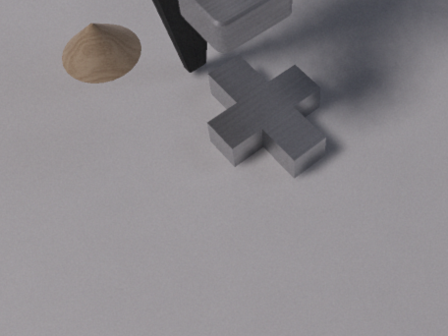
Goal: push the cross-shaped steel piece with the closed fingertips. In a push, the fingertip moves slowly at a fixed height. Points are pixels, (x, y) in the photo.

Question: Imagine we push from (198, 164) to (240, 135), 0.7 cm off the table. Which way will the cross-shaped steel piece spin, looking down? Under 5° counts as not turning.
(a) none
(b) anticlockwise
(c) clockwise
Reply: a
